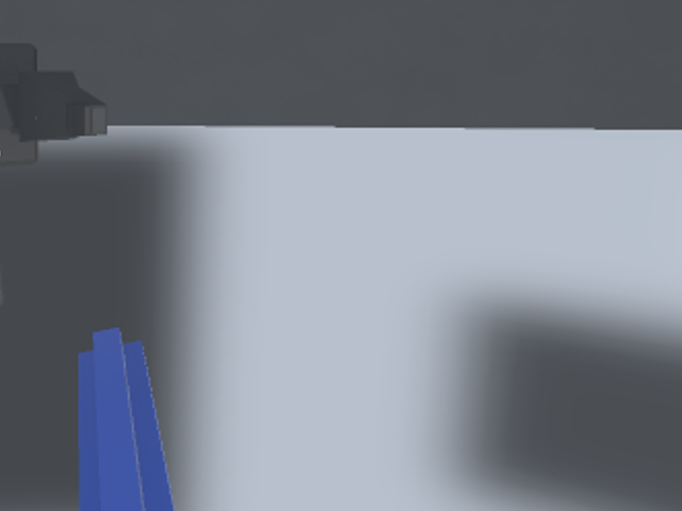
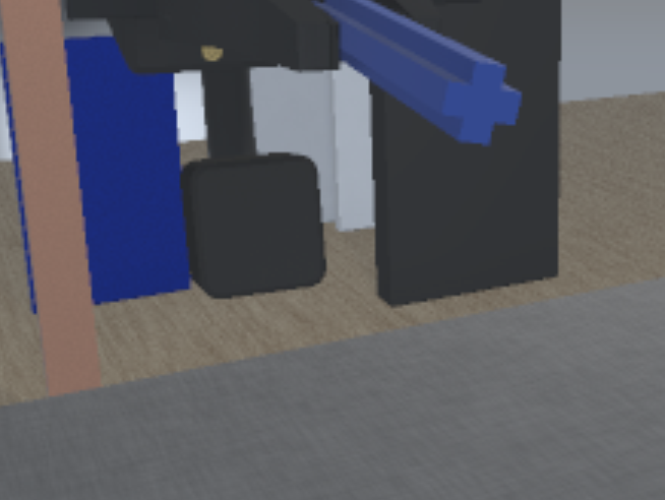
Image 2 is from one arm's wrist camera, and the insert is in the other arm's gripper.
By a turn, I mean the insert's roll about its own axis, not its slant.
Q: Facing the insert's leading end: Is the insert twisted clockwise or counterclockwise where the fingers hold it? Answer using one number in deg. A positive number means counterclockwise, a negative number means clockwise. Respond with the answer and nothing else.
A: -13
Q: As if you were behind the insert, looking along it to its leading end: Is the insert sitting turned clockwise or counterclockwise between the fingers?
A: counterclockwise
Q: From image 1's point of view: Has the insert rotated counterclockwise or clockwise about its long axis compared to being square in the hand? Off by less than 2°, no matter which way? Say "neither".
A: counterclockwise
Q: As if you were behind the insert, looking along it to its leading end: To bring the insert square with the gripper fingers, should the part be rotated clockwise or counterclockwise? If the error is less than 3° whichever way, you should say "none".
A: clockwise
